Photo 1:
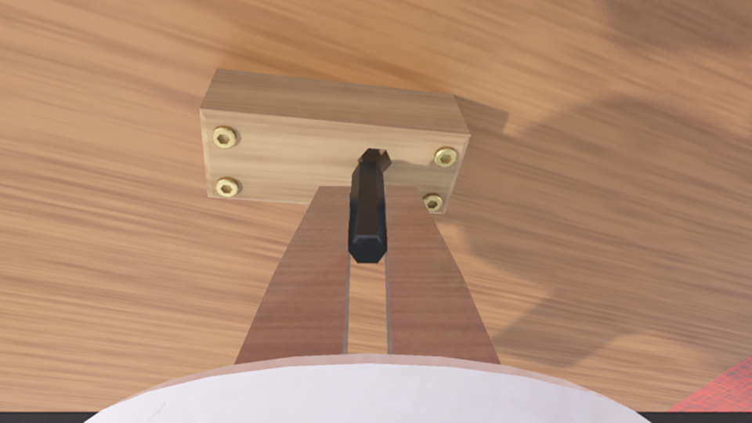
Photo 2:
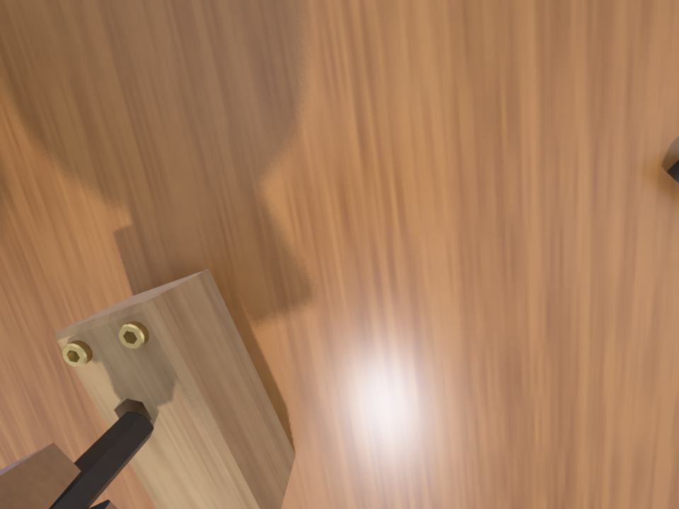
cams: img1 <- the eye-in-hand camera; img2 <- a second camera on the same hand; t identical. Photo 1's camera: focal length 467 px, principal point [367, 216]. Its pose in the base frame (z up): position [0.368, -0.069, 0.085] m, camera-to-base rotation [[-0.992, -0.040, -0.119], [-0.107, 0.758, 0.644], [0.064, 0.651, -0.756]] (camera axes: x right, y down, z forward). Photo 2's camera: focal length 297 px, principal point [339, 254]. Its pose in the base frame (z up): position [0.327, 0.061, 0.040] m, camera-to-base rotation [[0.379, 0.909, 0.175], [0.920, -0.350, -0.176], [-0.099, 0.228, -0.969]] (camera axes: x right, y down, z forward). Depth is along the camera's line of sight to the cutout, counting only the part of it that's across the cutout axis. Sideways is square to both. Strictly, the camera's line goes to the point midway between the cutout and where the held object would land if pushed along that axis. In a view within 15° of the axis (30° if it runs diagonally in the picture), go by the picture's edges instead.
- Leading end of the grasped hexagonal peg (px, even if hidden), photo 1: [367, 173]
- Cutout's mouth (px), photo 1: [374, 161]
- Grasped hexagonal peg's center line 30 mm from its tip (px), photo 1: [367, 243]
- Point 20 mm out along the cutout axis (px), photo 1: [381, 214]
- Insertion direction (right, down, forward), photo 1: [-0.06, -0.65, 0.76]
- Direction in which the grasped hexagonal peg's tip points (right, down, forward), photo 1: [0.00, -0.53, 0.85]
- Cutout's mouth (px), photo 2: [132, 414]
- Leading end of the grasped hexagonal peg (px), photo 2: [140, 423]
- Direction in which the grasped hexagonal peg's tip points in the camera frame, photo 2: [0.20, -0.35, 0.92]
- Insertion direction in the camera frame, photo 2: [0.10, -0.23, 0.97]
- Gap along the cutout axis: 2 mm
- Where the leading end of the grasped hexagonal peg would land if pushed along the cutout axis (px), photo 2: [145, 417]
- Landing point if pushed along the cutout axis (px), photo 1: [367, 169]
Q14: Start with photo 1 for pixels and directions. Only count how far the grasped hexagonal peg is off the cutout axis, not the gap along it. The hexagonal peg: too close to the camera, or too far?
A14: Too far
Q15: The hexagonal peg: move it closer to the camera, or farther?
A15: Closer
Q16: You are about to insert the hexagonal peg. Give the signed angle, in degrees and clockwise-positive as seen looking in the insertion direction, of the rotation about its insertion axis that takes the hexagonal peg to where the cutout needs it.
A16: +8.0°
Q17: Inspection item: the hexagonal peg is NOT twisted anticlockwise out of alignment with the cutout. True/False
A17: False
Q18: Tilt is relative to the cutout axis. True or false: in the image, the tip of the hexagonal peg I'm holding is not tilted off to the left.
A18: True
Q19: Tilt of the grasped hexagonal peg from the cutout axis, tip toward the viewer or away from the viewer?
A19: Away
